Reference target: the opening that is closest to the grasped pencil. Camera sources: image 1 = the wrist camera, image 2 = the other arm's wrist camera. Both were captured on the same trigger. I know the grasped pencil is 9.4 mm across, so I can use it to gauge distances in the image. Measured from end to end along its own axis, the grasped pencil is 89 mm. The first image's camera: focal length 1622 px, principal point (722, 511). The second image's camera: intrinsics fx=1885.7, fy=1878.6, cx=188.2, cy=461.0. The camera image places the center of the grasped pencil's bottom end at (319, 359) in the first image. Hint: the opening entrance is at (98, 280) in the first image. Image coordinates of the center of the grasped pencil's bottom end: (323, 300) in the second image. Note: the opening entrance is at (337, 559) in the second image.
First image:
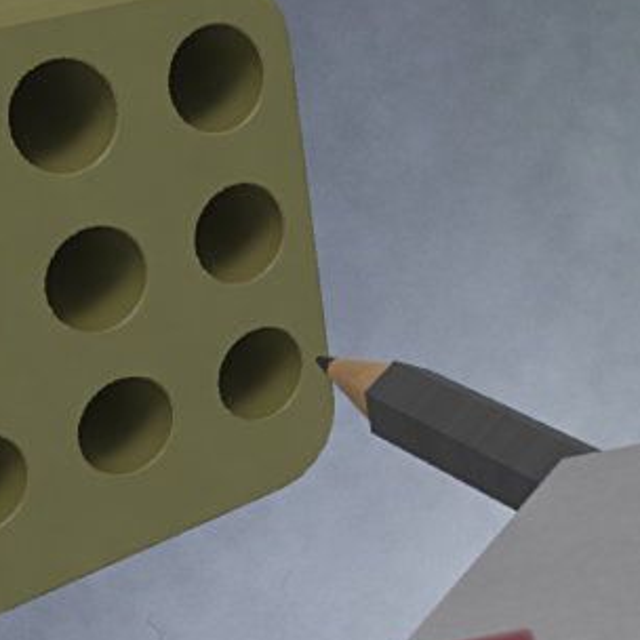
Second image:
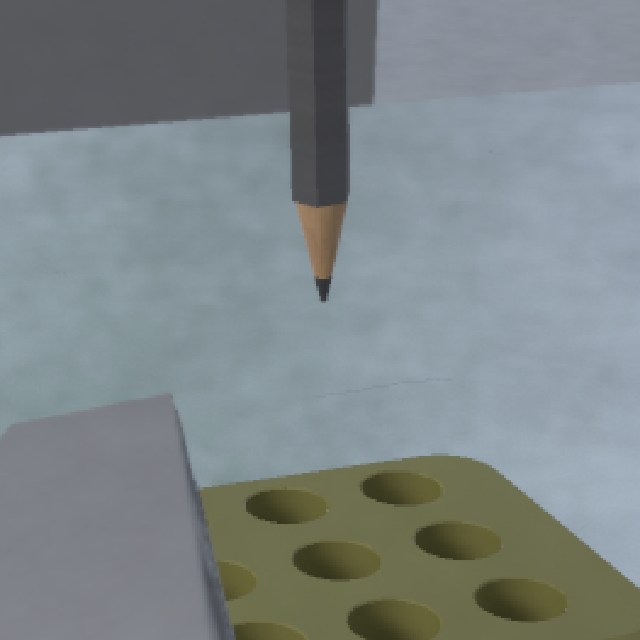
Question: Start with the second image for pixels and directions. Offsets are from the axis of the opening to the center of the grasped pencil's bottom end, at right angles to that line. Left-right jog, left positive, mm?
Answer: -4 mm
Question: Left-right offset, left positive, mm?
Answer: 4 mm
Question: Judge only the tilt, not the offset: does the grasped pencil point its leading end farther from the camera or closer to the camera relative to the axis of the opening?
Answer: farther
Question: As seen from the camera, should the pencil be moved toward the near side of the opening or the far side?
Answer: near
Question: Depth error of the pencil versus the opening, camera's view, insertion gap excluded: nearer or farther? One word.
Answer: farther
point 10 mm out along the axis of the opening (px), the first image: (140, 303)
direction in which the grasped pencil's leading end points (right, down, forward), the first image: [-0.67, -0.32, 0.67]
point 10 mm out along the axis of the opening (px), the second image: (339, 503)
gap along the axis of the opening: 43 mm
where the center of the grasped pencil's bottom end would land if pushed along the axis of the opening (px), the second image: (315, 553)
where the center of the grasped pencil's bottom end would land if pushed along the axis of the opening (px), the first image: (116, 255)
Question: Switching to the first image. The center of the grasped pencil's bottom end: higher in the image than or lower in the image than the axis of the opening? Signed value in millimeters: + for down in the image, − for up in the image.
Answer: -4
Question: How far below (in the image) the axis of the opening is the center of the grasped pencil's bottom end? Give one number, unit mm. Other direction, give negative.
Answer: -4
